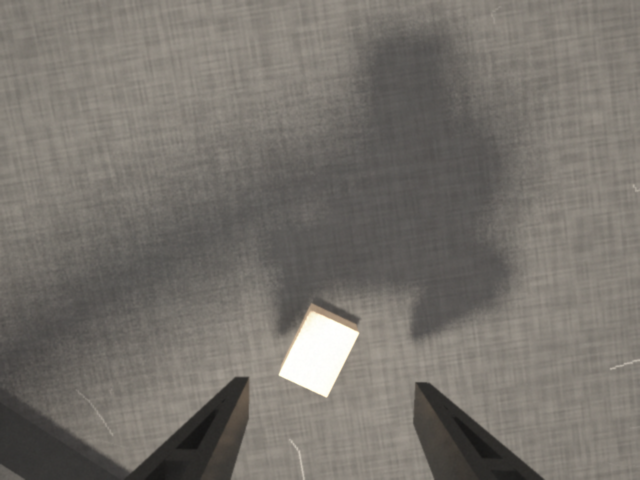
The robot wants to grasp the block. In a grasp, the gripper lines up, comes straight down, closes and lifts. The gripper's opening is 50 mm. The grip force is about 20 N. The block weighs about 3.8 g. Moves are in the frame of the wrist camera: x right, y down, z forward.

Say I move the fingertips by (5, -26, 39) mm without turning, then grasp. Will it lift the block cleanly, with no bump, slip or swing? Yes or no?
No

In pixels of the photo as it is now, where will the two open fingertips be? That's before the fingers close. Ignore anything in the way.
(278, 293) and (403, 297)

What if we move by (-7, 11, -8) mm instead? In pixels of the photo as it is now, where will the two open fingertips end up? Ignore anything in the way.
(219, 446) and (396, 451)
